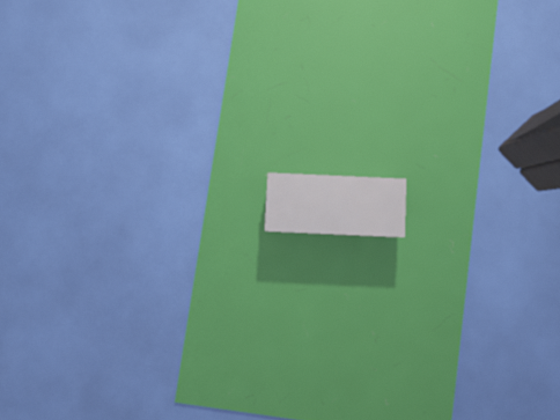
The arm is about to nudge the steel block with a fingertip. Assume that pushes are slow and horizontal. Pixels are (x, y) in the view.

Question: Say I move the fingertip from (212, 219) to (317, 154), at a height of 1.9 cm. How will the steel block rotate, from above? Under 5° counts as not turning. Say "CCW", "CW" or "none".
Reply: CW
